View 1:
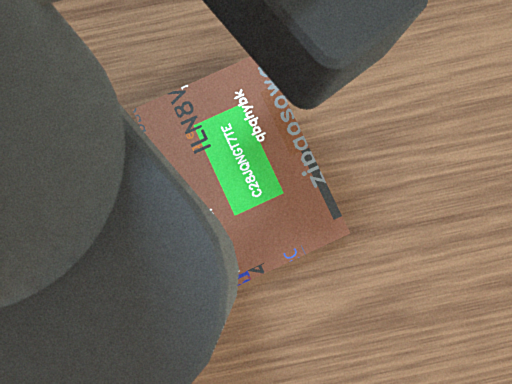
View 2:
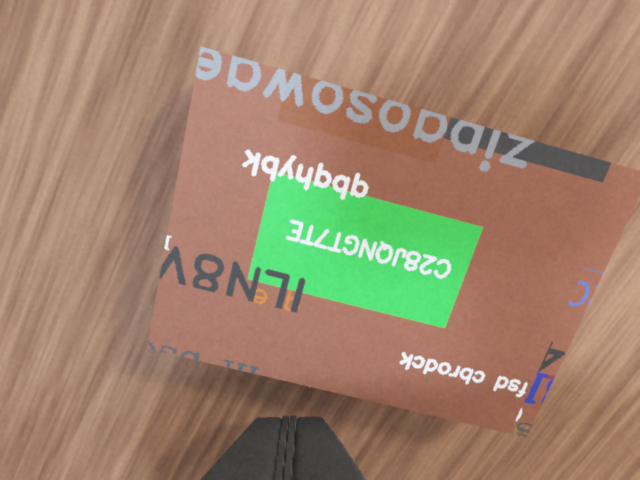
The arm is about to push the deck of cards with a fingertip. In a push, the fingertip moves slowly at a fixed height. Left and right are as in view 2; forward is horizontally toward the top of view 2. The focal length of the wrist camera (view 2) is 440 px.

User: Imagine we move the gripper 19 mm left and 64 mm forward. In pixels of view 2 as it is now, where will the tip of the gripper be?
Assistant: (192, 174)

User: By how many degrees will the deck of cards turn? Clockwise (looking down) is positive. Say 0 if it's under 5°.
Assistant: 42
